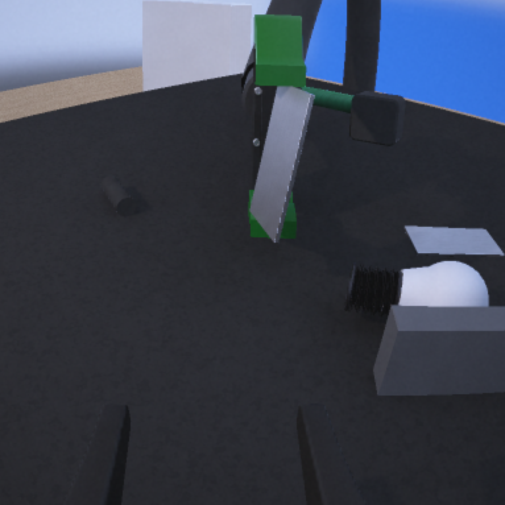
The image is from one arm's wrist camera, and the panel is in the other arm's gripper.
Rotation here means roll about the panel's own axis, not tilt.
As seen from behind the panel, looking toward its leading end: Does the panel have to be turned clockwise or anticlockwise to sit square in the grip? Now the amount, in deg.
clockwise, 10.7°

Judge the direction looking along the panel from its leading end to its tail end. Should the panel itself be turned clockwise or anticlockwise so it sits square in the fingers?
anticlockwise

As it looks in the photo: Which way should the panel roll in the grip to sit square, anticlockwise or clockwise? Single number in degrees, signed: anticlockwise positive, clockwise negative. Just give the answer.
10.7

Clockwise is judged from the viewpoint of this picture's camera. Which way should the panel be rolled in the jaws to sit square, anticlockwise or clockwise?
anticlockwise
